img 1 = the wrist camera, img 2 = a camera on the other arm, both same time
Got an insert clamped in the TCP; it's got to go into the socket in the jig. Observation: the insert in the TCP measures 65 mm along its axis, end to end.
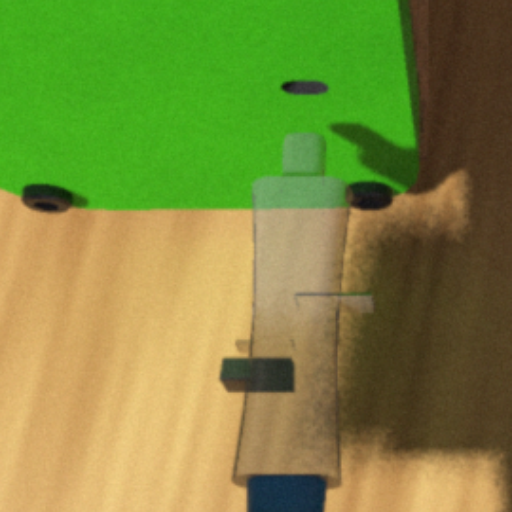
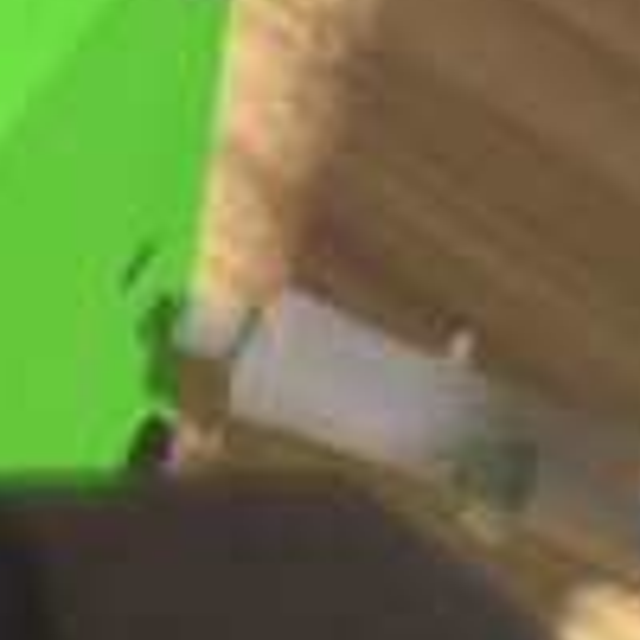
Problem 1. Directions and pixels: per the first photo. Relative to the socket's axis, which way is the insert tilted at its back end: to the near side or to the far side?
near side
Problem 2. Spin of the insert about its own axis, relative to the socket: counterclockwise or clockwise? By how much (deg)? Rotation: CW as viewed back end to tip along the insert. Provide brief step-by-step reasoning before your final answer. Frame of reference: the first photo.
Across its tip, its midline runs from (284, 139) to (325, 139)
Matched to the socket, that would run from (284, 139) to (325, 138)
So it's rolled about 1° clockwise
Final answer: clockwise, 1 deg
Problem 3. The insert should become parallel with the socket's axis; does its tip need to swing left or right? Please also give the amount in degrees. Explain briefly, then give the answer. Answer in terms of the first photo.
Tip at (305, 139)
30 mm back along its center line: (287, 485)
If it were straight, that would be at (293, 493)
The difference has a component of 6.7 px left
At about 13.13 px/mm, that's 6.7 / 13.13 = 0.5 mm
Its back end leans asin(0.5 / 30) = 1° that way, so its tip points right
Final answer: left, 1 deg
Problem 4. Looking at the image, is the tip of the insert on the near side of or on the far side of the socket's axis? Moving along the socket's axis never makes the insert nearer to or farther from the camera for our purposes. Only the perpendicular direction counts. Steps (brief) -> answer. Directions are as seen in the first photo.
The first photo: tip at (305, 139), socket at (304, 87)
The second photo: tip at (185, 318), socket at (138, 262)
Let g be the gap along the axis, d the offset away from the first photo's camera, and s the offset to the right in the first photo
s ≈ 0.2 mm
In the first photo it looks 4.3 mm out along the axis: 0.89 g + 0.45 d = 4.3
In the second photo it looks 1.7 mm across the axis (down is positive): 0.7 d - 0.71 s = 1.7
Solving: g = 3.5 mm, d = 2.6 mm
Final answer: far side
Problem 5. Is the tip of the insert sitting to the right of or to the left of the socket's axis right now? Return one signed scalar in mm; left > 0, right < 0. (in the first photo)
-0.2
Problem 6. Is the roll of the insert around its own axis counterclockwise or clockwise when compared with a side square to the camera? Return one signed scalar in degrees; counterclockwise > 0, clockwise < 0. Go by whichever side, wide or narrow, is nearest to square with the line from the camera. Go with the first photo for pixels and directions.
9
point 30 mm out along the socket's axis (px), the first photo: (292, 445)
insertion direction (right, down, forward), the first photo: [0.00, -0.97, 0.22]
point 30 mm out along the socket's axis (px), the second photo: (613, 502)
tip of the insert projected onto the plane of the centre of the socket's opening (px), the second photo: (133, 291)
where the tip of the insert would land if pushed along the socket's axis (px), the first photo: (306, 101)
